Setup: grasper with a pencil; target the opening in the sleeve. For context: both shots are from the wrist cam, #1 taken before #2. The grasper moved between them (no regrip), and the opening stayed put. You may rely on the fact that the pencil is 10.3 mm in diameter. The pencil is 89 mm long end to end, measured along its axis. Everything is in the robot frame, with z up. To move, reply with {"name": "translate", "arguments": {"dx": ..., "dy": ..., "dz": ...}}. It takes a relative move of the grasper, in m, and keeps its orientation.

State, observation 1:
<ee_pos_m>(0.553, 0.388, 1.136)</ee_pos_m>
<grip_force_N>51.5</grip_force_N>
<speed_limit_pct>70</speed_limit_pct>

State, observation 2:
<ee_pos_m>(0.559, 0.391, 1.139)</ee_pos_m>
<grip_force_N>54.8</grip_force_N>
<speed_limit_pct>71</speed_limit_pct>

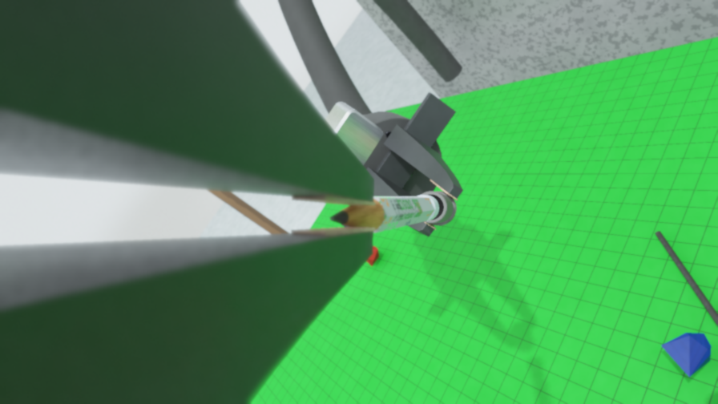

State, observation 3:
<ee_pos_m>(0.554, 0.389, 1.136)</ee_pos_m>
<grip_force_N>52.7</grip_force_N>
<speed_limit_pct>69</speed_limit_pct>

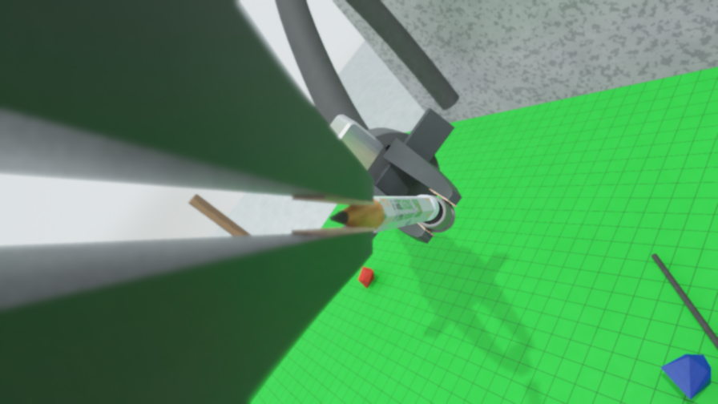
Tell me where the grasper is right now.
(0.554, 0.389, 1.136)
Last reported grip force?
52.7 N
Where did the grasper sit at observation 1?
(0.553, 0.388, 1.136)
